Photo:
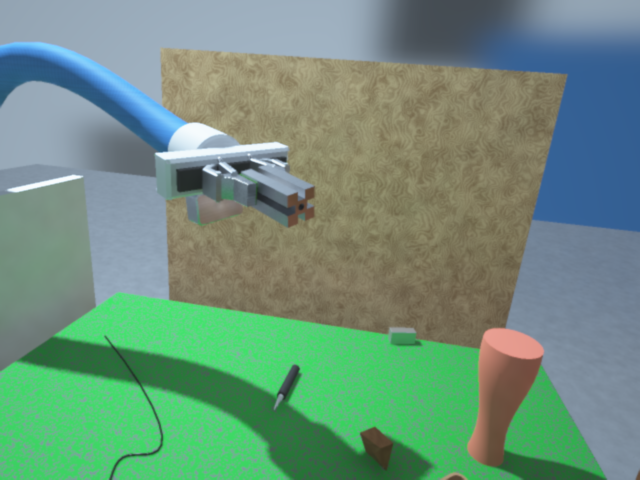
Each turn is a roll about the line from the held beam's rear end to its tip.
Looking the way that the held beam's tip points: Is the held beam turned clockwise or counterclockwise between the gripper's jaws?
Clockwise
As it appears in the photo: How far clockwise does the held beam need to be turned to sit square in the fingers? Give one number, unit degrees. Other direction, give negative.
7
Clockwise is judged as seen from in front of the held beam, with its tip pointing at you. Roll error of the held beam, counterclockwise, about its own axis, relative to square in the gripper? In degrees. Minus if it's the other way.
7
